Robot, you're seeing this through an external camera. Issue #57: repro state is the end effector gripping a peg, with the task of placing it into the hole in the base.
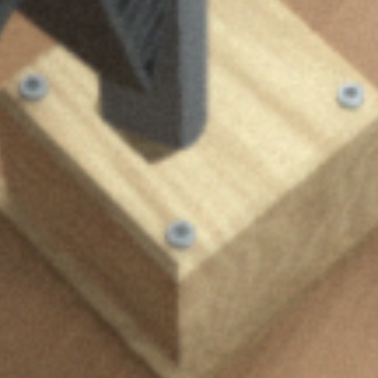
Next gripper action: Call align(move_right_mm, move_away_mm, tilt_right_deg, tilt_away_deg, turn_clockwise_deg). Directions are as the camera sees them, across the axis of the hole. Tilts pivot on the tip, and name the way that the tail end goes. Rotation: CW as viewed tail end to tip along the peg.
align(-2.1, 9.4, 0, 0, 25)
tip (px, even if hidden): (154, 113)
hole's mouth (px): (142, 119)
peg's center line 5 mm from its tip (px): (154, 98)
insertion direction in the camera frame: [-0.09, 0.61, 0.79]
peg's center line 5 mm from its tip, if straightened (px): (154, 98)
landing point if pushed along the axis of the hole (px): (157, 165)
